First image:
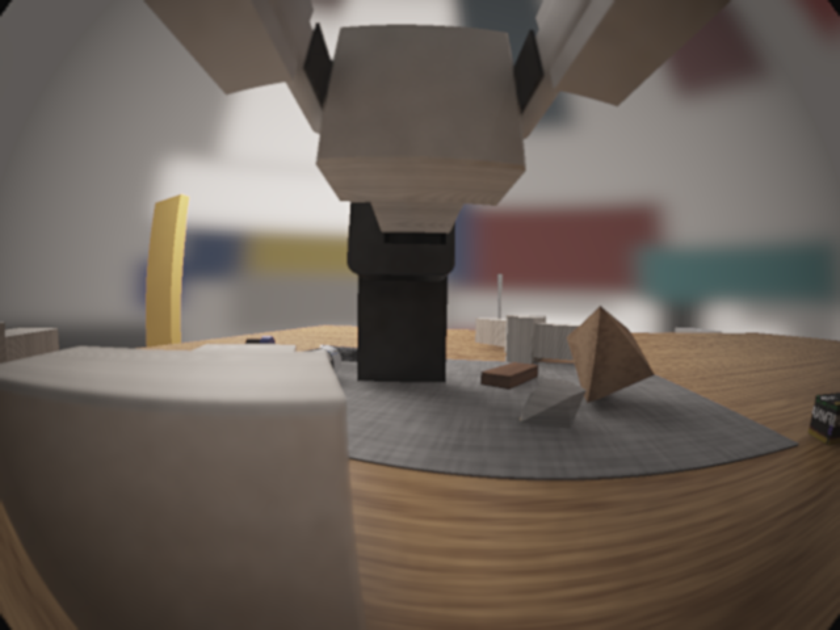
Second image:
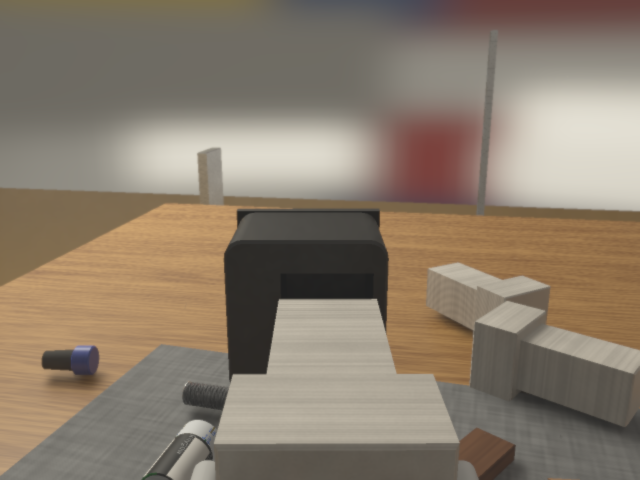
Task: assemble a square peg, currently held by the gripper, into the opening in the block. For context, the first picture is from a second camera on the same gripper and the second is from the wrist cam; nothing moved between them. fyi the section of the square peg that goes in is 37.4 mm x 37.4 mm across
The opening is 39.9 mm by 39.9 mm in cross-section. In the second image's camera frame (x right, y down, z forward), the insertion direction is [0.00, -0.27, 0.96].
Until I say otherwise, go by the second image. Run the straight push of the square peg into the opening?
Yes. It's lined up and straight, so push it straight in.
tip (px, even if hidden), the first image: (416, 200)
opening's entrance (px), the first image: (415, 214)
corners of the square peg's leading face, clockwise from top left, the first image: (386, 172), (447, 174), (447, 231), (383, 230)
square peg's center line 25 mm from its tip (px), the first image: (417, 184)
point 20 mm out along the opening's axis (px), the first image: (415, 204)
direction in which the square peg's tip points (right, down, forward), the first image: [-0.03, -0.02, 1.00]
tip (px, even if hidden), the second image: (327, 342)
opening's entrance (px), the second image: (326, 316)
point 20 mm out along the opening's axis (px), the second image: (327, 336)
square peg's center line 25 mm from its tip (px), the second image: (328, 373)
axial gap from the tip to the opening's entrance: 26.5 mm
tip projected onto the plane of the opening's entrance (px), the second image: (326, 316)
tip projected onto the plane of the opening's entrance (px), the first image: (415, 213)
